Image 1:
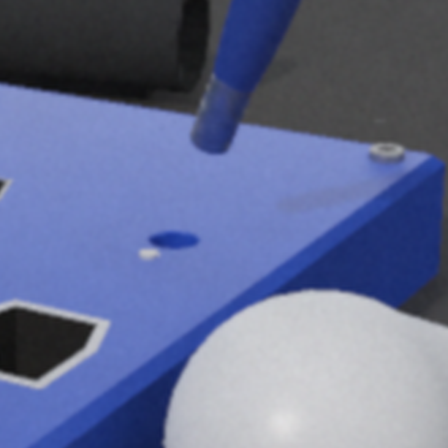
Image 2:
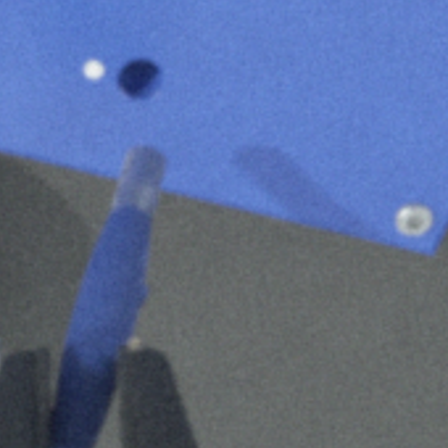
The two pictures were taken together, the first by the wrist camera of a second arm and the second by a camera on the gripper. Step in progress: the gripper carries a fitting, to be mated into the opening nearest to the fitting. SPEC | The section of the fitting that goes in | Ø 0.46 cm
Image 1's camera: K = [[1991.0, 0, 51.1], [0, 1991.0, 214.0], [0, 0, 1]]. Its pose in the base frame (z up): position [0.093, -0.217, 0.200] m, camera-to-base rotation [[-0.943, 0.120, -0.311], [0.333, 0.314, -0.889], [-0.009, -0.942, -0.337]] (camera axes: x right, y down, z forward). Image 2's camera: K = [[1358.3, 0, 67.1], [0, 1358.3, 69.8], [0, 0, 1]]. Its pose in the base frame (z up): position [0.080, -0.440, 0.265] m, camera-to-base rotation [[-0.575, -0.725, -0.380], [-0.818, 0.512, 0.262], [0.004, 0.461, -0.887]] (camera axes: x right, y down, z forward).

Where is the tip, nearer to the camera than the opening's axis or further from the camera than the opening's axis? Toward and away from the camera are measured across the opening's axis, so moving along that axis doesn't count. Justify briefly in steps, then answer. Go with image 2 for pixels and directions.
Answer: Image 2: tip at [147, 157], opening at [140, 80]
Image 1: tip at [209, 142], opening at [174, 239]
Let g be the gap along the axis, d the offset away from image 2's camera, and s the offset to the right in image 2
s ≈ -0.2 mm
In image 2 it looks 8.6 mm out along the axis: 0.47 g + 0.88 d = 8.6
In image 1 it looks 10.5 mm out along the axis: 0.94 g - 0.03 d + 0.35 s = 10.5
Solving: g = 11.4 mm, d = 3.7 mm
=> further

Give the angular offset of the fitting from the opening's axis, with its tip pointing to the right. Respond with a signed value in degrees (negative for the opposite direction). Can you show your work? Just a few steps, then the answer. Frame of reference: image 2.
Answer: Tip at [147, 157]
30 mm back along its center line: [83, 396]
If it were straight, that would be at [165, 328]
The difference has a component of 91.4 px to the left
At about 10.68 px/mm, that's 91.4 / 10.68 = 8.6 mm
Its back end leans asin(8.6 / 30) = 17° that way, so its tip points to the right
=> 17

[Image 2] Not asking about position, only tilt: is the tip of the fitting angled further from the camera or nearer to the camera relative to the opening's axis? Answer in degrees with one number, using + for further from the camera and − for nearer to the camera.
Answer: -19

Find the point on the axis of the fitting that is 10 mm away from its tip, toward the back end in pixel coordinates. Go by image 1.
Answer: [238, 67]

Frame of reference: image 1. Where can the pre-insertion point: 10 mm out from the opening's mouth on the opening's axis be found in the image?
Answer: [175, 152]

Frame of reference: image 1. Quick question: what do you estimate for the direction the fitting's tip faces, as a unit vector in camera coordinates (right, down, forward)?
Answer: [-0.26, 0.74, 0.62]

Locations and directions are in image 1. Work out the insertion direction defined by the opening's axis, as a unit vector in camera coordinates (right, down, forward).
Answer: [0.01, 0.94, 0.34]

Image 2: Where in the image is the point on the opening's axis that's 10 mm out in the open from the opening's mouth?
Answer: [145, 122]

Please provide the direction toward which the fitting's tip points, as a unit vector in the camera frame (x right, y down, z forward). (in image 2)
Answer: [0.24, -0.72, 0.65]

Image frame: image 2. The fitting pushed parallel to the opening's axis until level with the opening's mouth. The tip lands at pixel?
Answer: [141, 107]

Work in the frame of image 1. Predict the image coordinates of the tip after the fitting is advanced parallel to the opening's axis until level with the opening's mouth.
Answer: [207, 242]
